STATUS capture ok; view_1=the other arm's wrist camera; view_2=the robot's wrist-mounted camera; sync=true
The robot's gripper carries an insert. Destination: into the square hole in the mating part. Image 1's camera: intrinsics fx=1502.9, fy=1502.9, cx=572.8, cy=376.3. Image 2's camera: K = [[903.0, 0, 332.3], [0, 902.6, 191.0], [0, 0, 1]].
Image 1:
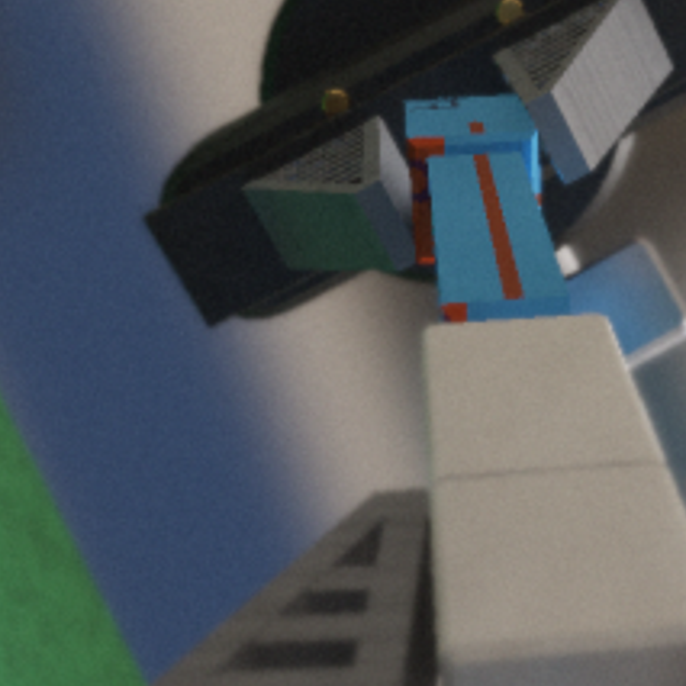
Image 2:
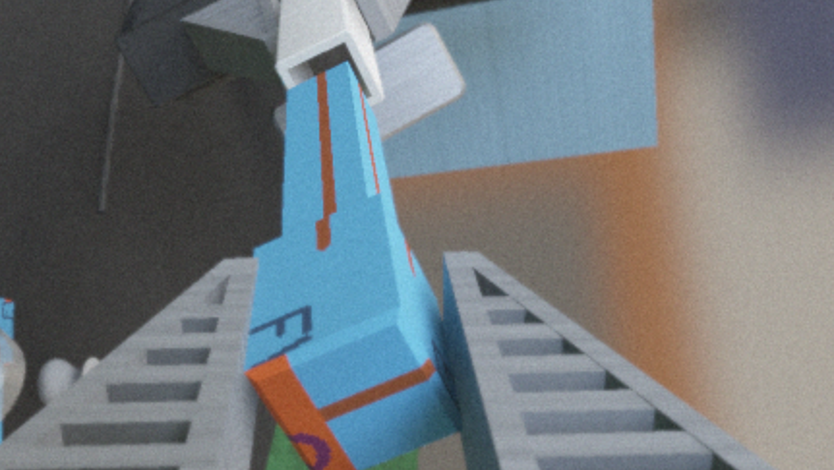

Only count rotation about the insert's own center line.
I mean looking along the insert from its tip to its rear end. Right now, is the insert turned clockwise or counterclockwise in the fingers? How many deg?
clockwise, 24 degrees

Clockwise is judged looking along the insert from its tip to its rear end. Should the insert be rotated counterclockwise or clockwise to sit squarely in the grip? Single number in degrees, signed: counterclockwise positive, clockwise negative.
24
